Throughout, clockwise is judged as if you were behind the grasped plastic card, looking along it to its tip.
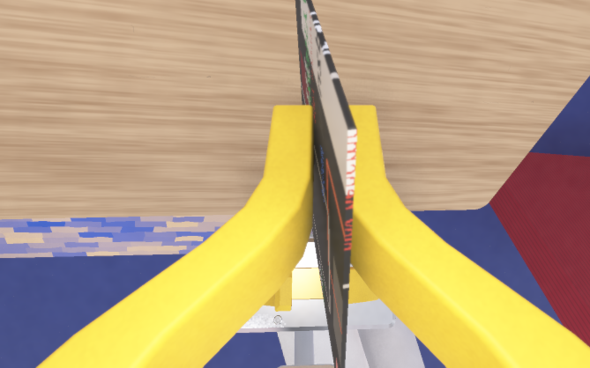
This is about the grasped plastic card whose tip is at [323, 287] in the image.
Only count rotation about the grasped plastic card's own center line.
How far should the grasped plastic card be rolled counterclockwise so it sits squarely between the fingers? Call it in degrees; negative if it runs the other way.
-10

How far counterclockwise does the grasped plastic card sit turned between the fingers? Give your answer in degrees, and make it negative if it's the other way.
10
